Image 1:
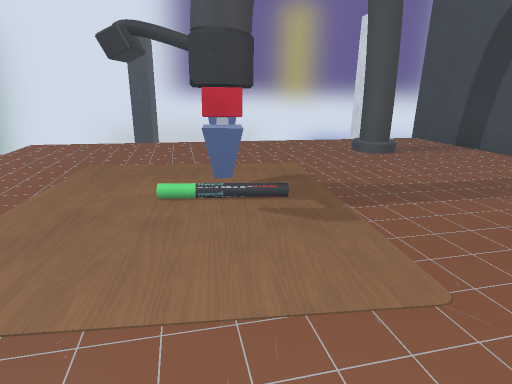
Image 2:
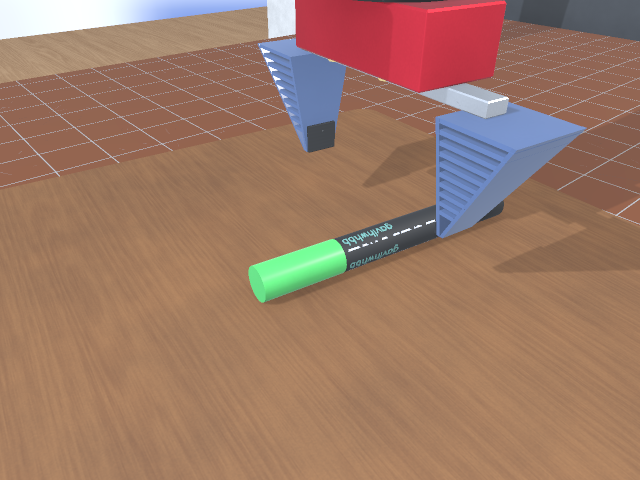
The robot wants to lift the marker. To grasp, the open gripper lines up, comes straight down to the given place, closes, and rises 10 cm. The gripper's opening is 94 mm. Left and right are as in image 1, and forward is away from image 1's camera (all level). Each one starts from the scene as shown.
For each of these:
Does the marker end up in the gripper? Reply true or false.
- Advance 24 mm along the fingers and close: true
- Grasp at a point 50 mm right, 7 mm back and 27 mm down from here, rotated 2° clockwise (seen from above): true
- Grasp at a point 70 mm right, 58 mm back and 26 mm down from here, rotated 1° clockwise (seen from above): false
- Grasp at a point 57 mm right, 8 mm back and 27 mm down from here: true
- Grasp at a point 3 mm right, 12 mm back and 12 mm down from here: false
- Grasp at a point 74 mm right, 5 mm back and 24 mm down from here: true
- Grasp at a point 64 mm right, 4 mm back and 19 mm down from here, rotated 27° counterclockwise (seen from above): false
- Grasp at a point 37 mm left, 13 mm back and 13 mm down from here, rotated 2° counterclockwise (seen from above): false
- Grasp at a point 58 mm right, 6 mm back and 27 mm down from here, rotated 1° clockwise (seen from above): true
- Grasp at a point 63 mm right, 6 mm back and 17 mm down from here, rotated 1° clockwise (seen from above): false
